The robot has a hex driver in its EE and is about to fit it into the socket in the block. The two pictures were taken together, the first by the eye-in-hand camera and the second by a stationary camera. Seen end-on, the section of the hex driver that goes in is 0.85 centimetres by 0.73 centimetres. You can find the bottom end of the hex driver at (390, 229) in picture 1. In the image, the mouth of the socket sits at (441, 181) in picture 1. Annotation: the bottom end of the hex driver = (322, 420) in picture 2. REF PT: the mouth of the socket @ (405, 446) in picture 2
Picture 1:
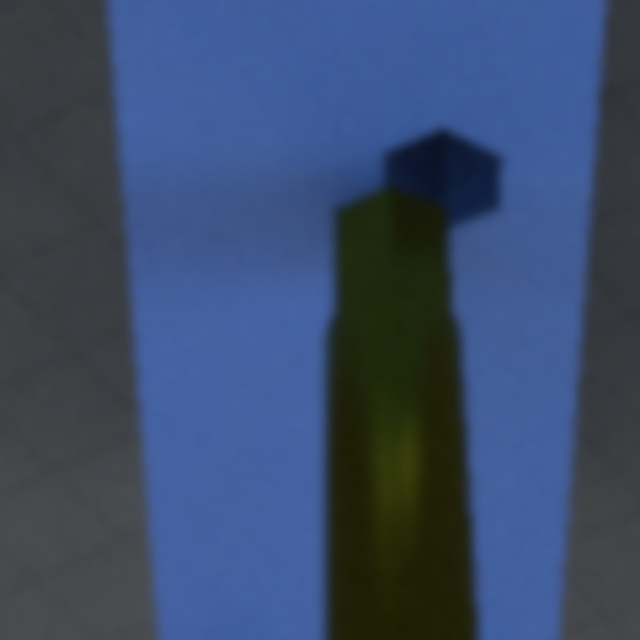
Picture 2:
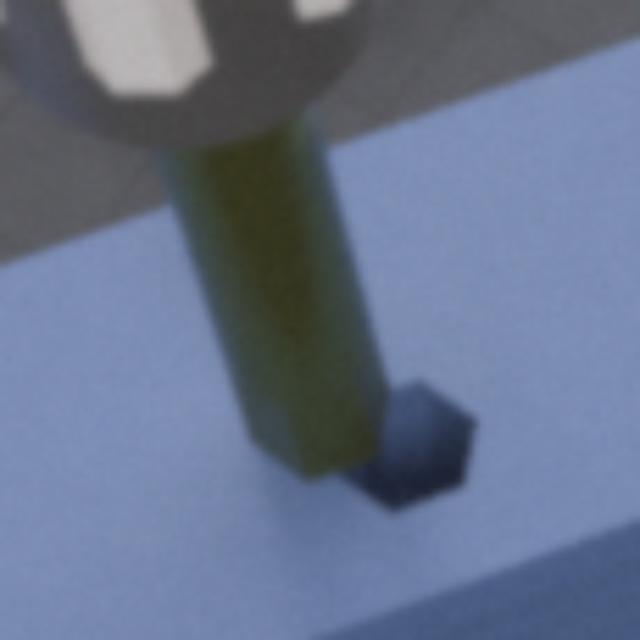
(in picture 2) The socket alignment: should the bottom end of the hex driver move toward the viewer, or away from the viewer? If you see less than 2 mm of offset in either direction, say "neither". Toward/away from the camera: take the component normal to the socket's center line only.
Toward
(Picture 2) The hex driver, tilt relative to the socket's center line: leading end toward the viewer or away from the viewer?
Away
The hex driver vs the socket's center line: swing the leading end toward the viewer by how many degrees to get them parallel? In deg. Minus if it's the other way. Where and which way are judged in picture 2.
3
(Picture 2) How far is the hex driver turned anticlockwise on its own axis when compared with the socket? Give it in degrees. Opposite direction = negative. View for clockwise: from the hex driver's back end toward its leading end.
0
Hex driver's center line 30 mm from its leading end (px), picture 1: (400, 590)
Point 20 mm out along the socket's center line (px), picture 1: (434, 407)
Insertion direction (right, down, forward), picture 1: [0.01, -0.65, 0.76]
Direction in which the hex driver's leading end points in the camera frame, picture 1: [-0.04, -0.65, 0.76]
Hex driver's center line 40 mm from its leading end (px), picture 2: (211, 51)
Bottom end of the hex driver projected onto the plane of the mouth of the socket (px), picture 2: (323, 423)
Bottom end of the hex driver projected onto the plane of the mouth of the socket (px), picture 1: (390, 225)
